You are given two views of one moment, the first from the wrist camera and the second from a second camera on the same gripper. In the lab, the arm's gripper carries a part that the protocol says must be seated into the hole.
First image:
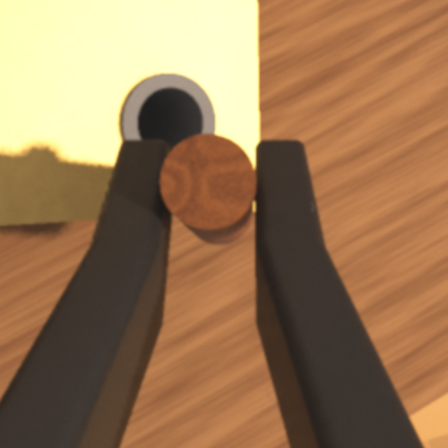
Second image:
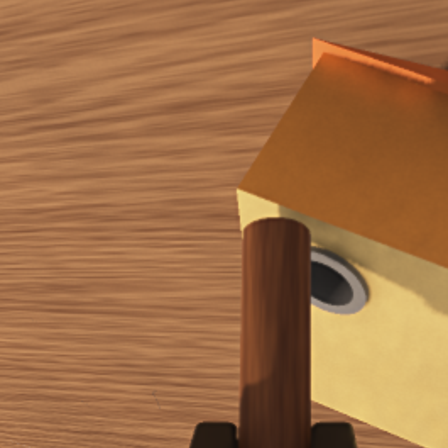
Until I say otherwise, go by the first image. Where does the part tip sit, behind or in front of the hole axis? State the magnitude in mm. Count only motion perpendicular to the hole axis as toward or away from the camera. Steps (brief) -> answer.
The first image: tip at (219, 211), hole at (170, 123)
The second image: tip at (276, 234), hole at (323, 283)
Let g be the gap along the axis, d the offset away from the first image's camera, and s the offset downward in the first image
s ≈ 16.4 mm
In the first image it looks 10.0 mm out along the axis: 0.38 g + 0.92 d - 0.09 s = 10.0
In the second image it looks -3.6 mm out along the axis: 0.85 g + 0.08 d - 0.52 s = -3.6
Solving: g = 4.8 mm, d = 10.5 mm
Answer: Behind, 10.5 mm

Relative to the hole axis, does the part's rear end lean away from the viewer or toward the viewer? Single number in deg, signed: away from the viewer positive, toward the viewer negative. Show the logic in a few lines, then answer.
Tip at (219, 211)
50 mm back along its center line: (212, 191)
If it were straight, that would be at (347, 234)
The difference has a component of 123.0 px toward the viewer
At about 5.54 px/mm, that's 123.0 / 5.54 = 22.2 mm
Its rear end leans asin(22.2 / 50) = 26° that way, so its tip points away from the viewer
Answer: -26

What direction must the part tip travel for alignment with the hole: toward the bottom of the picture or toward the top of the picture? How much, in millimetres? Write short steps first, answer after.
Tip at (219, 211), hole at (170, 123)
Gap along the axis ≈ 4.7 mm
Pushed straight in, it lands at (209, 209)
Its miss has a component of 81.6 px toward the bottom of the picture
Scale that way ≈ 4.97 px/mm
Offset = 81.6 / 4.97 = 16.4 mm
Answer: Up, 16.4 mm

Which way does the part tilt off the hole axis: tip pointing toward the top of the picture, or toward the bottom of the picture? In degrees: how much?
Down, 5°
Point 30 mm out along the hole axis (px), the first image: (234, 124)
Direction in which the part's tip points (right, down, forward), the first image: [0.00, 0.07, 1.00]
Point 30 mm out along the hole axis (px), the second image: (260, 394)
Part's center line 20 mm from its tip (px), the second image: (275, 327)
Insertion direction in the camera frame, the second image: [0.43, -0.82, 0.37]
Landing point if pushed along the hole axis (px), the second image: (286, 217)
